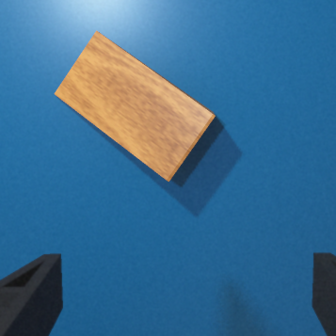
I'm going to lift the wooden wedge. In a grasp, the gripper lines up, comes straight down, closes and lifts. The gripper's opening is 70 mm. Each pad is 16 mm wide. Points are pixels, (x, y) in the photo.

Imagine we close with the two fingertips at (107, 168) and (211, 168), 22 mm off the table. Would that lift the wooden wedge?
No.
